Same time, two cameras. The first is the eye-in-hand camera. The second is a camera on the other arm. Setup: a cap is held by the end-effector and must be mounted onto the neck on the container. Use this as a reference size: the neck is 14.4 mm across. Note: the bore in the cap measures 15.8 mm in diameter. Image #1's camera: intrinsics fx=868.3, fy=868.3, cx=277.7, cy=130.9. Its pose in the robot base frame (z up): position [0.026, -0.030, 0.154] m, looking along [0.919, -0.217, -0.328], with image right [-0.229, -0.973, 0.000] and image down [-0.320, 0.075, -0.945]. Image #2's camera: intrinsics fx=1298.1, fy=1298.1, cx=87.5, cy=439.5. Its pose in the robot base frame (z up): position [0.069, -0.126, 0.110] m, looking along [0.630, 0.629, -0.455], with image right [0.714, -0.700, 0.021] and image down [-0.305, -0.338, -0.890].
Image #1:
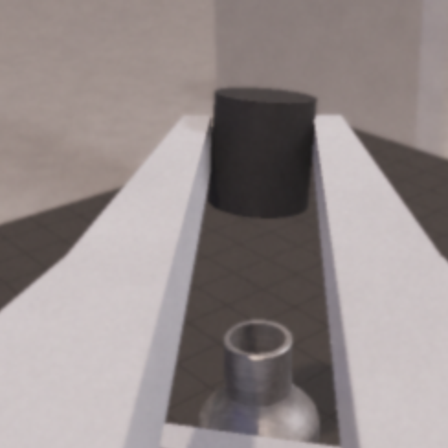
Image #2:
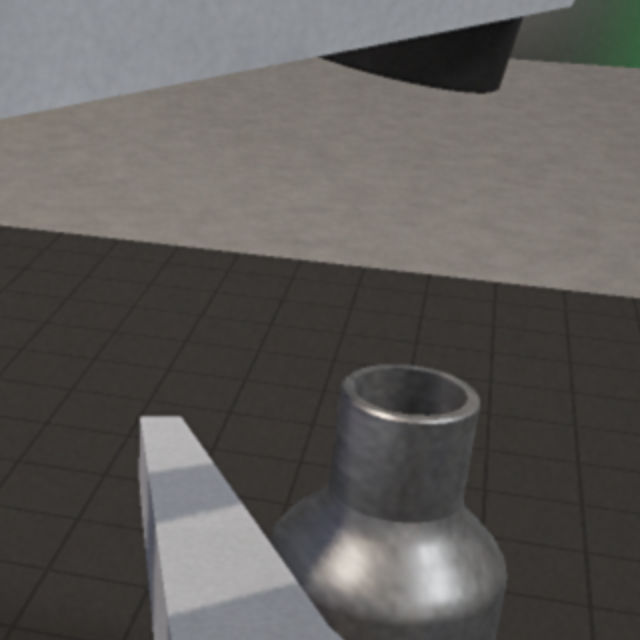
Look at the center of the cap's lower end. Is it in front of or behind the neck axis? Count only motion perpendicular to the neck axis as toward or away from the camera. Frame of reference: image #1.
in front

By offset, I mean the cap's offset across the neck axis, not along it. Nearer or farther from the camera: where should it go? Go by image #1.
farther

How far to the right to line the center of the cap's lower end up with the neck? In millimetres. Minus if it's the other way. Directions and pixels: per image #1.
0

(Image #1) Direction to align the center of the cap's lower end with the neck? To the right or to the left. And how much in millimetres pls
0 mm

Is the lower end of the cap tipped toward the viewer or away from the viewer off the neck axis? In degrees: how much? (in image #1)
toward, 8.8°

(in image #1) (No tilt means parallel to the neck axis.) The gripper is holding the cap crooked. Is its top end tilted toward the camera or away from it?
away

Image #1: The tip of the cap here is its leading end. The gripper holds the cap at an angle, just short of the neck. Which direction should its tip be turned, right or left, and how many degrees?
Right, 4.6 degrees

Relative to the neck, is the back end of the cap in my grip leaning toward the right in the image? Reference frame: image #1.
Yes
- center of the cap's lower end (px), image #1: (257, 204)
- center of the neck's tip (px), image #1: (257, 337)
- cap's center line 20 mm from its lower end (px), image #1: (265, 98)
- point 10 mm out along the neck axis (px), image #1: (257, 295)
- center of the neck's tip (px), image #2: (410, 390)
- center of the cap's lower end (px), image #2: (394, 65)
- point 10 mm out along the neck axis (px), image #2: (423, 301)
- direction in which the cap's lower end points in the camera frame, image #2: [-0.19, 0.88, 0.43]
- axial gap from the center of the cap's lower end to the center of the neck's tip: 34 mm
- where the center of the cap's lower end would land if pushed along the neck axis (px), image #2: (351, 409)
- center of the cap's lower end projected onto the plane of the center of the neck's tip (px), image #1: (259, 361)

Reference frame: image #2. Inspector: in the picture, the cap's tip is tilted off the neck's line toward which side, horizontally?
Left

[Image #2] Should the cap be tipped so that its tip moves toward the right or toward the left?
Its tip should move toward the right.

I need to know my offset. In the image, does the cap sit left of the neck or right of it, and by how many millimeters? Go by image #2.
Left of it, 6 mm

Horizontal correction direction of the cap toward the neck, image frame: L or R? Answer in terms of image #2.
R
